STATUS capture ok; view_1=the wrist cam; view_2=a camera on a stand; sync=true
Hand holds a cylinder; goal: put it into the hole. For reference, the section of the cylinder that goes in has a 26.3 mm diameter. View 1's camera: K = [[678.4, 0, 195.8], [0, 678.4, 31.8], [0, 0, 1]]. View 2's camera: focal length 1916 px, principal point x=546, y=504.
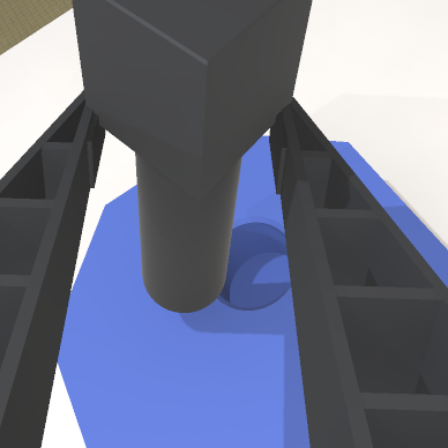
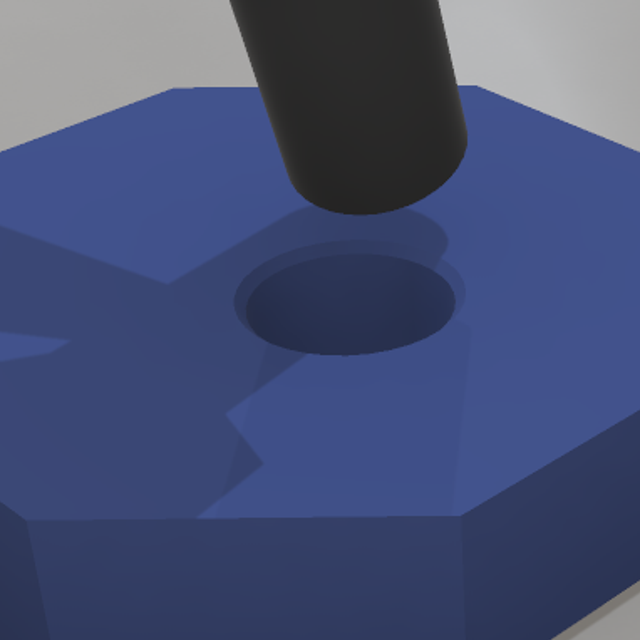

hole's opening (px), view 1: x=250, y=261
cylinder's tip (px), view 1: x=184, y=271
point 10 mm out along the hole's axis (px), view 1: x=242, y=248
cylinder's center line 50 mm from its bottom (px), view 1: x=187, y=183
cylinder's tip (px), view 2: x=376, y=147
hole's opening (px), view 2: x=350, y=294
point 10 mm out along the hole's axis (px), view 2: x=345, y=230
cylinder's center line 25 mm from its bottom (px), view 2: x=337, y=9
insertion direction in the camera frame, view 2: [0.00, 0.81, 0.59]
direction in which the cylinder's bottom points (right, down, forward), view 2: [0.13, 0.58, 0.81]
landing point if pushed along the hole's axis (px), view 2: x=381, y=228
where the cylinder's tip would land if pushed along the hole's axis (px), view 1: x=196, y=287

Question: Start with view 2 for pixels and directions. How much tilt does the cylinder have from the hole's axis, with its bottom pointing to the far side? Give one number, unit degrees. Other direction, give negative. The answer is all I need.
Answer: 17

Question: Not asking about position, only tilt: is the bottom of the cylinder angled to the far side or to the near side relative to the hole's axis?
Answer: far side

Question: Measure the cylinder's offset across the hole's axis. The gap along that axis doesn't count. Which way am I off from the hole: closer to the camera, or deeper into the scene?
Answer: Deeper into the scene.

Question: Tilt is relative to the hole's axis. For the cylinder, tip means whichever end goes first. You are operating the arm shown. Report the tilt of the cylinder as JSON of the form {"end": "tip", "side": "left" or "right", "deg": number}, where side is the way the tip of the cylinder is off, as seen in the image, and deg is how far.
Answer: {"end": "tip", "side": "right", "deg": 9}

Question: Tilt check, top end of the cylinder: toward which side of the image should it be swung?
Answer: Right
